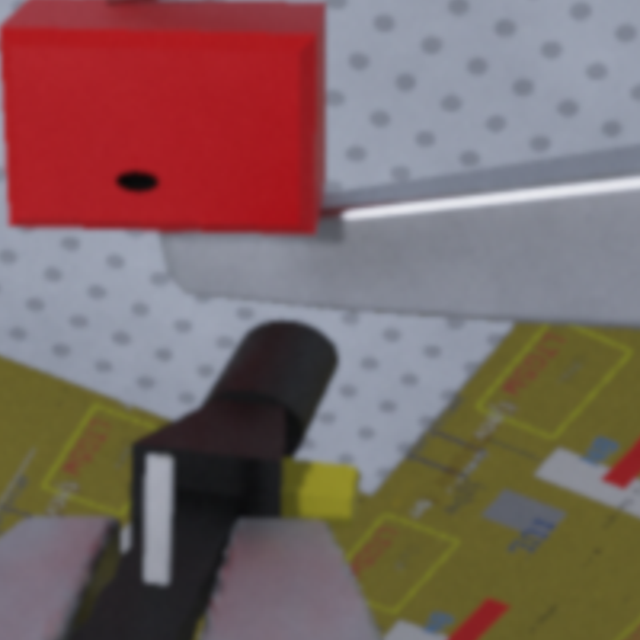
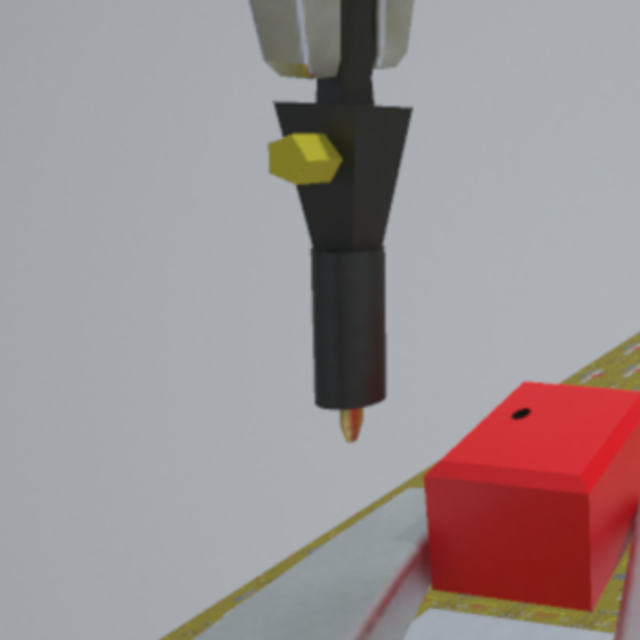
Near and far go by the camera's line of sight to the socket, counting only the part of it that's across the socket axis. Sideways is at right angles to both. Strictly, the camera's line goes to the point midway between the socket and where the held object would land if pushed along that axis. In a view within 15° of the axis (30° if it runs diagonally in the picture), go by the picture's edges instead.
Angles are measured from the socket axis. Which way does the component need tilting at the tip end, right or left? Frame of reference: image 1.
Left

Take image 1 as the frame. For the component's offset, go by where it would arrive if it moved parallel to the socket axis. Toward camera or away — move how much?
8.7 mm toward the camera.

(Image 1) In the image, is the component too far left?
No

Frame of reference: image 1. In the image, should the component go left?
Yes
